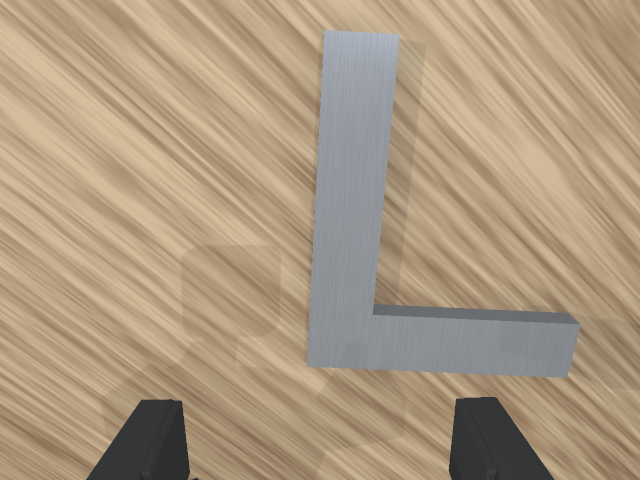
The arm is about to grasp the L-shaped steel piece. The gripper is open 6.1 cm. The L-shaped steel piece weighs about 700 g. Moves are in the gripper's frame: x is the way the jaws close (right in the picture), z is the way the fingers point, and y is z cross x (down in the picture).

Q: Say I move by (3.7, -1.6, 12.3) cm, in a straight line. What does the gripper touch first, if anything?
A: The L-shaped steel piece

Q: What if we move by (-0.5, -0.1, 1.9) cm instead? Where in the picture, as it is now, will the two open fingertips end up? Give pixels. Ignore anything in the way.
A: (186, 383) and (414, 382)

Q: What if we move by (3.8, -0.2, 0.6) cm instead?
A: (350, 411) and (601, 410)

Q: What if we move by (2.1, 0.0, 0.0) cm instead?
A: (276, 435) and (540, 434)

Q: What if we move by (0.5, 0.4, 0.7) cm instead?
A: (215, 429) and (462, 427)
